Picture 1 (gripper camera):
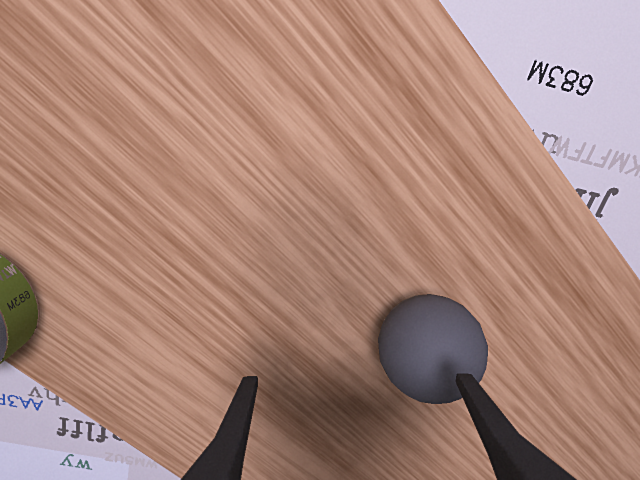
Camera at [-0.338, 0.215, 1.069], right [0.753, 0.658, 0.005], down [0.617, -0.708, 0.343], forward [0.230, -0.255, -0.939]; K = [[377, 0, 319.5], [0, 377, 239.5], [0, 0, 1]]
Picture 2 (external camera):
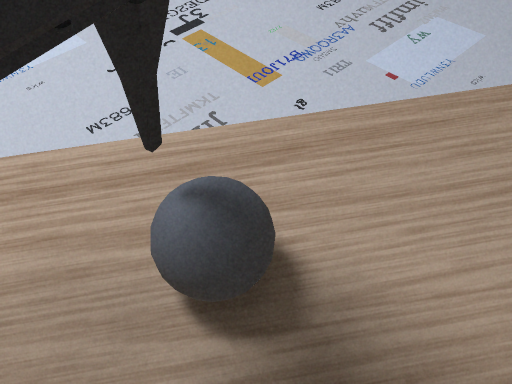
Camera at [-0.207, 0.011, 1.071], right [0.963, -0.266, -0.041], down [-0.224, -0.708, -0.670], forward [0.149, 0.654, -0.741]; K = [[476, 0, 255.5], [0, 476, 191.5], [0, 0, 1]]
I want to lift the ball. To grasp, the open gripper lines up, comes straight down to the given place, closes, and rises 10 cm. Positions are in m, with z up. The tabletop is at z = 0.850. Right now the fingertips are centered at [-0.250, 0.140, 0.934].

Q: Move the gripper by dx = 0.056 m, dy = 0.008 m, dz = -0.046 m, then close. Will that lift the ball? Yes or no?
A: Yes

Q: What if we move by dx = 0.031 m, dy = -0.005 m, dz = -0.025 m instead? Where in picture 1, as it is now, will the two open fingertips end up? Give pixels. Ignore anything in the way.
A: [306, 383] and [472, 381]

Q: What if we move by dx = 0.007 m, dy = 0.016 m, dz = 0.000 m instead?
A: [293, 365] and [495, 362]
